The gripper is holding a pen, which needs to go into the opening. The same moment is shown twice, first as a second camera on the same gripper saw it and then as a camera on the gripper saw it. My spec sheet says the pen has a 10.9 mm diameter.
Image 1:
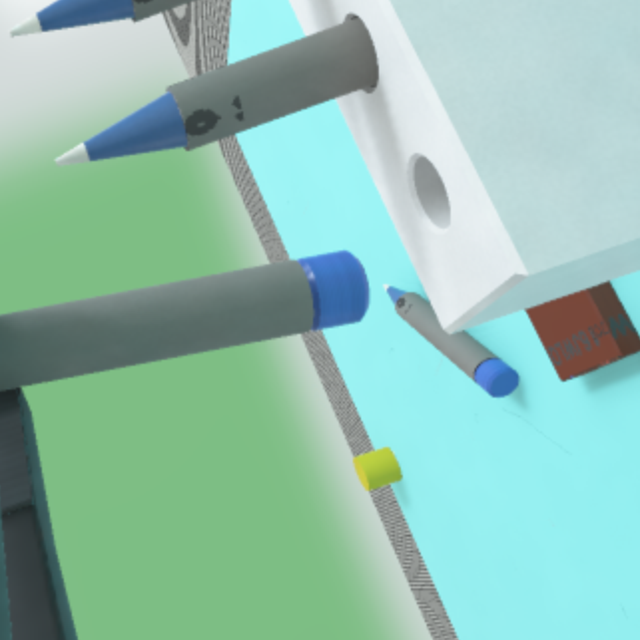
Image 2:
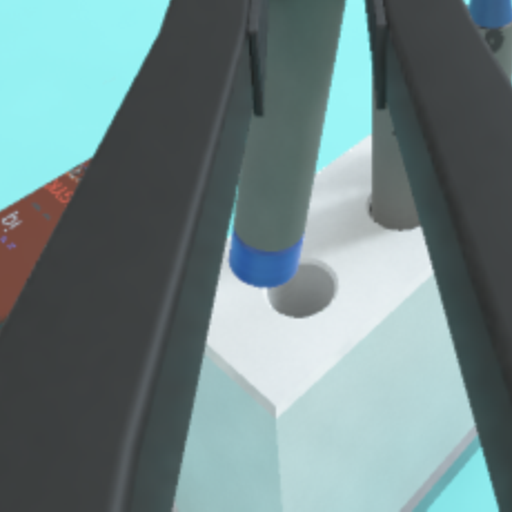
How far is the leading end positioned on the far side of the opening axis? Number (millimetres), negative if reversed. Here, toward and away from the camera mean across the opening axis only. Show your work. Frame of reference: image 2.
Image 2: leading end at [263, 264], opening at [301, 286]
Image 1: leading end at [356, 285], opening at [428, 194]
Let g be the gap along the axis, d the offset away from image 2's camera, and s the offset to the right in image 2
s ≈ -5.9 mm
In image 2 it looks 3.8 mm out along the axis: 0.67 g + 0.75 d + 0.02 s = 3.8
In image 1 it looks 12.8 mm out along the axis: 0.93 g + 0.34 d - 0.15 s = 12.8
Solving: g = 16.2 mm, d = -9.2 mm
=> -9.2
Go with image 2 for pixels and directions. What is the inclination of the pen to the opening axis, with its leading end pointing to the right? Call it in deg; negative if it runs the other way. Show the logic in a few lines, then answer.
Leading end at [263, 264]
30 mm back along its center line: [287, 111]
If it were straight, that would be at [251, 110]
The difference has a component of 35.9 px to the right
At about 7.17 px/mm, that's 35.9 / 7.17 = 5.0 mm
Its tail end leans asin(5.0 / 30) = 10° that way, so its leading end points to the left
=> -10
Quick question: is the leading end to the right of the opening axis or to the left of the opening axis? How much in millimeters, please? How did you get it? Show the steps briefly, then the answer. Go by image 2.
Leading end at [263, 264], opening at [301, 286]
Gap along the axis ≈ 16.3 mm
Pushed straight in, it lands at [268, 336]
Its miss has a component of 35.5 px to the left
Scale that way ≈ 6.05 px/mm
Offset = 35.5 / 6.05 = 5.9 mm
=> Left, 5.9 mm
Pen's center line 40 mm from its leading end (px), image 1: [87, 336]
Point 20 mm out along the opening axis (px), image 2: [296, 199]
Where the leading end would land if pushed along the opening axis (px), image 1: [465, 247]
